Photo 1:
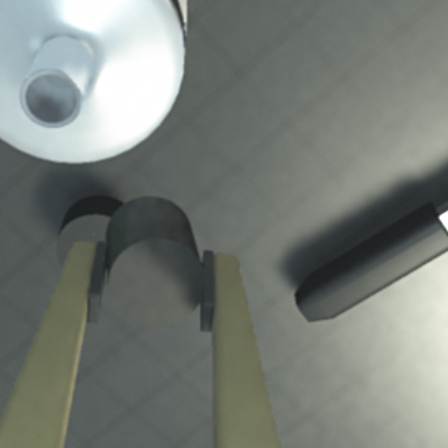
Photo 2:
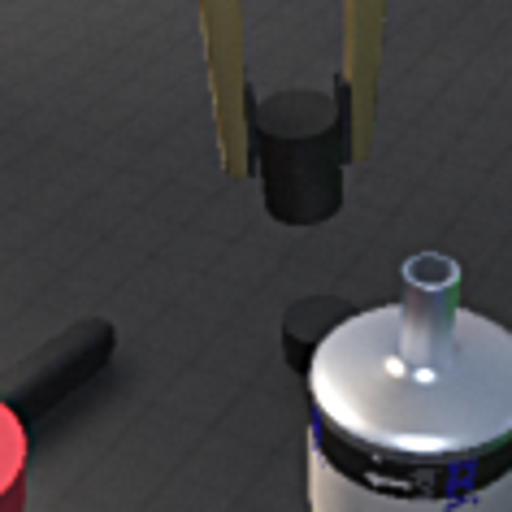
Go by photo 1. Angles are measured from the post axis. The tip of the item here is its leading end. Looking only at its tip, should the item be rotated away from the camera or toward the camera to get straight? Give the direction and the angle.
Toward the camera, 7°
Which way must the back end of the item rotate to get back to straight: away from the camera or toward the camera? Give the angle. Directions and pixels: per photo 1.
Away from the camera, 7°
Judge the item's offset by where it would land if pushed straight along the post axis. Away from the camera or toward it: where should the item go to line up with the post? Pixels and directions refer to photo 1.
Toward it
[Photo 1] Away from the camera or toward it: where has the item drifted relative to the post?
Away from it
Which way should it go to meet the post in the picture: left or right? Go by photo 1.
Left
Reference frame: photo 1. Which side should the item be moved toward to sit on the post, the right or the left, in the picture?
left
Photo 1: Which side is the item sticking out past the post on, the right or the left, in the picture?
right
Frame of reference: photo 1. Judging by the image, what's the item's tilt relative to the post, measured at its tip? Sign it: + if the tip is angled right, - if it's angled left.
-4°
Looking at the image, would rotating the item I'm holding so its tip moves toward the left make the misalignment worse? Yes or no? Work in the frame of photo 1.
Yes
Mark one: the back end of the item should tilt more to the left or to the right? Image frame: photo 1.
left
